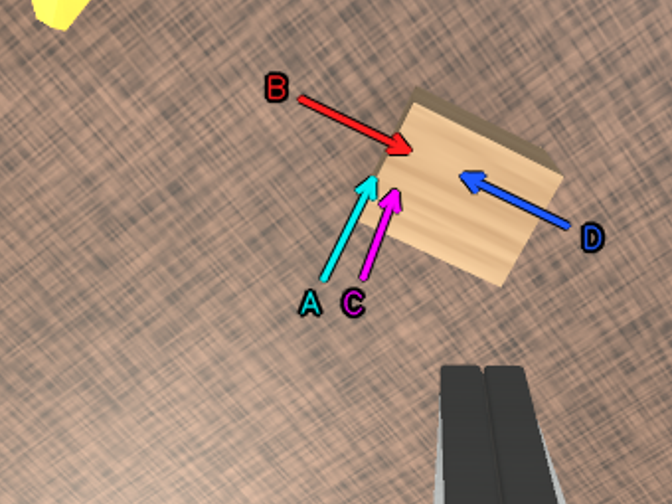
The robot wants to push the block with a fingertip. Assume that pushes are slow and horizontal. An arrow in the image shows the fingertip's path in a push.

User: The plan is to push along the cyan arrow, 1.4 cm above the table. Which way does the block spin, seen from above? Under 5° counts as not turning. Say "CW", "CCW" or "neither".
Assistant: CW
